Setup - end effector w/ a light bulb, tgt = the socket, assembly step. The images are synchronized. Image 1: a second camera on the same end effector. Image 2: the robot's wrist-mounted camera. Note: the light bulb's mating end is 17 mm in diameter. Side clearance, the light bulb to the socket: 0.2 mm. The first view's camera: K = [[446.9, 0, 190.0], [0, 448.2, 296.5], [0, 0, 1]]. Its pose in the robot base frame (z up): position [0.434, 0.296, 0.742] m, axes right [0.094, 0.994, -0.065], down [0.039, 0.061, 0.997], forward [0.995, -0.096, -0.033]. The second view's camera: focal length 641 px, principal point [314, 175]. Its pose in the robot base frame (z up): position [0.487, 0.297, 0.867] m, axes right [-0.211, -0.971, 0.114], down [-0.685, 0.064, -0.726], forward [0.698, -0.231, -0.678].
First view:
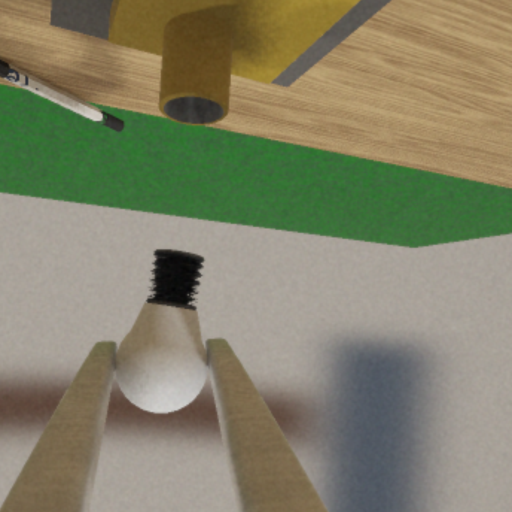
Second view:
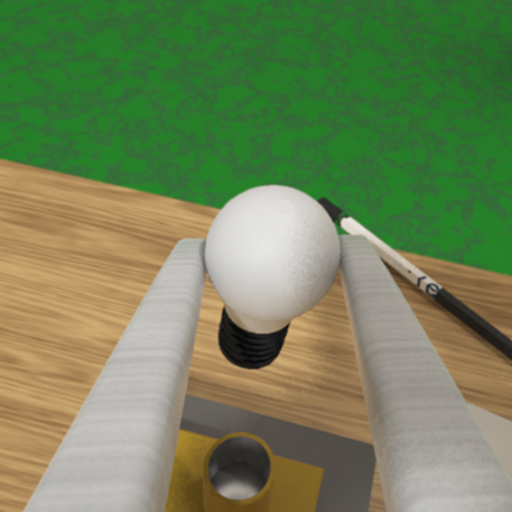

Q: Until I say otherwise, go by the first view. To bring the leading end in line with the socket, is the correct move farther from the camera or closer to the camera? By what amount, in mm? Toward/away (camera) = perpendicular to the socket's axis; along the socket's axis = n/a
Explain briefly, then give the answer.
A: The first view: leading end at [179, 254], socket at [193, 111]
The second view: leading end at [250, 341], socket at [239, 467]
Let g be the gap along the axis, d the offset away from the first view's camera, and s the offset to the right in the first view
s ≈ -1.4 mm
In the first view it looks 42.4 mm out along the axis: 0.91 g + 0.41 d = 42.4
In the second view it looks 29.2 mm out along the axis: 0.38 g + 0.92 d - 0.08 s = 29.2
Solving: g = 39.7 mm, d = 15.2 mm
Final answer: 15.2 mm closer
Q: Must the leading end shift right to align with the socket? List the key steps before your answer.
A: Leading end at [179, 254], socket at [193, 111]
Gap along the axis ≈ 39.7 mm
Pushed straight in, it lands at [187, 131]
Its miss has a component of 4.4 px left
Scale that way ≈ 3.27 px/mm
Offset = 4.4 / 3.27 = 1.3 mm
Final answer: Yes
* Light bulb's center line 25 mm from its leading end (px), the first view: [167, 331]
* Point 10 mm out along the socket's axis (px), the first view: [191, 145]
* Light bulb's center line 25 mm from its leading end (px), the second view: [265, 281]
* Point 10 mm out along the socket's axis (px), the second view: [240, 451]
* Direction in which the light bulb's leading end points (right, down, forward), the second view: [-0.21, 0.71, 0.67]
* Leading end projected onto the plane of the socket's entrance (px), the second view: [243, 414]
